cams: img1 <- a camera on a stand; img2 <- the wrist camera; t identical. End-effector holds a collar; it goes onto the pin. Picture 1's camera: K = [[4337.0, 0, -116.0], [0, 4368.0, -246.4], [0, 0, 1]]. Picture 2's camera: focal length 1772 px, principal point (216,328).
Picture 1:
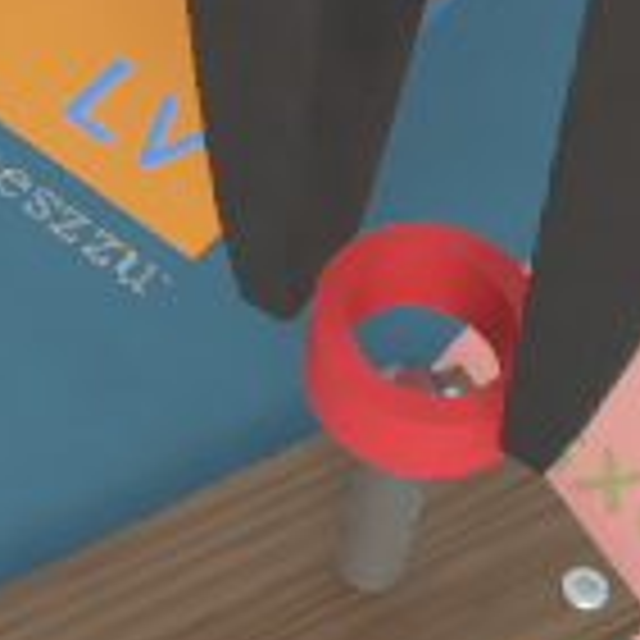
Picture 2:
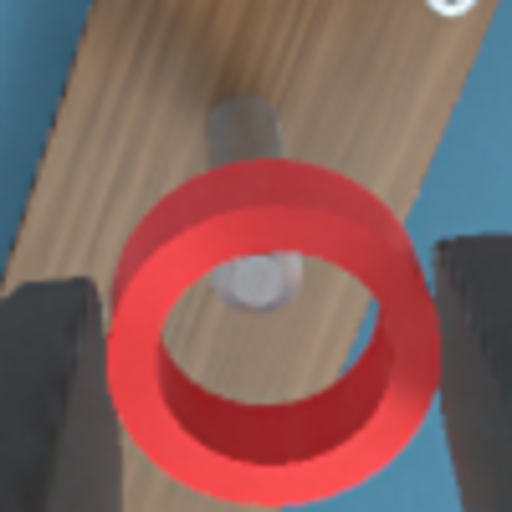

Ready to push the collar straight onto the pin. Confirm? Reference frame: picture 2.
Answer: Yes. It's lined up and straight, so push it straight on.
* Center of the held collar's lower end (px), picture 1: (417,375)
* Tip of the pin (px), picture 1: (413,383)
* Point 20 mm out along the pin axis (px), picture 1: (438,280)
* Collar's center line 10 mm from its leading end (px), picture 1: (431,325)
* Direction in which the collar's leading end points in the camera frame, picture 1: [-0.06, 0.66, 0.75]
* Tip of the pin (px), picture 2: (257,280)
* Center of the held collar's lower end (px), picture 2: (267,305)
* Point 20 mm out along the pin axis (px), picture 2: (268,389)
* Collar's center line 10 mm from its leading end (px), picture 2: (274,358)
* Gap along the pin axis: 3.2 mm
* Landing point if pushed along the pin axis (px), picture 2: (265,289)
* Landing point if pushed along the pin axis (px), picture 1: (413,391)
